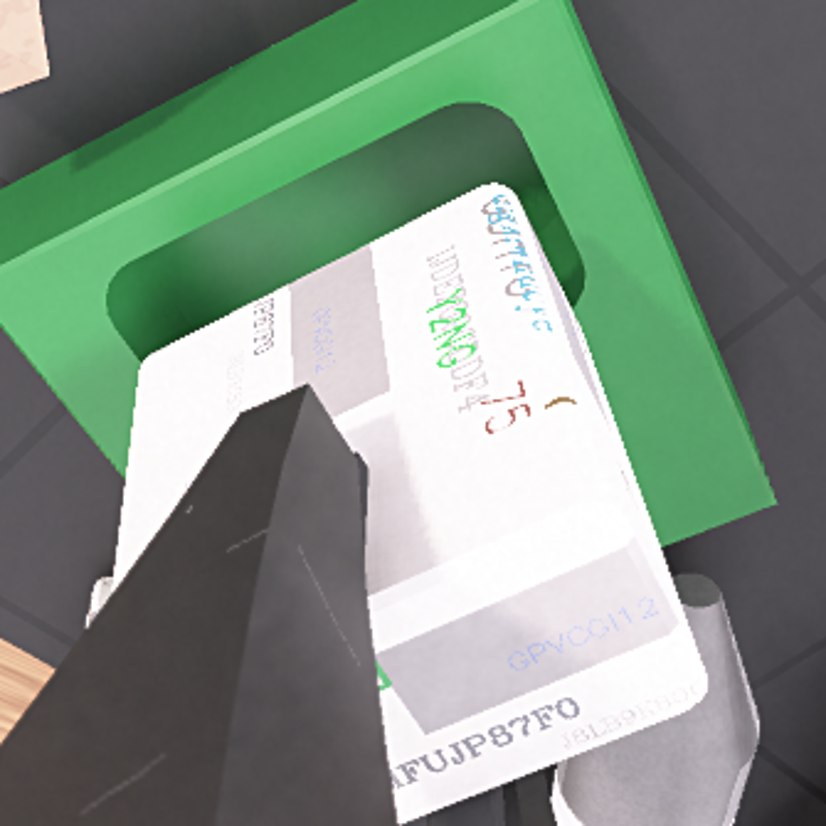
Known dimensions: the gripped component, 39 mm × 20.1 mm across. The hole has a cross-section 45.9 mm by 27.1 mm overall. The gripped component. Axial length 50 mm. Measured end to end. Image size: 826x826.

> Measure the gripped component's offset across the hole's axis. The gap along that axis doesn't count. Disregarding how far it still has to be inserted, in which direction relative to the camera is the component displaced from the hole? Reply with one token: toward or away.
toward
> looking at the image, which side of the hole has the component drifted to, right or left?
right
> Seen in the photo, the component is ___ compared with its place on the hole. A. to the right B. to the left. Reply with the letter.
A
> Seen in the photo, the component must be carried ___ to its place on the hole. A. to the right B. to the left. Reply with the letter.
B
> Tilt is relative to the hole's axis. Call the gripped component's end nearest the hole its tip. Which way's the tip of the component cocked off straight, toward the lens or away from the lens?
Away
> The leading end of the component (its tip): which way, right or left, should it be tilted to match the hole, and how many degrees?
Right, 2°
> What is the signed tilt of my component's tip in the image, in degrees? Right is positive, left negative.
-2°
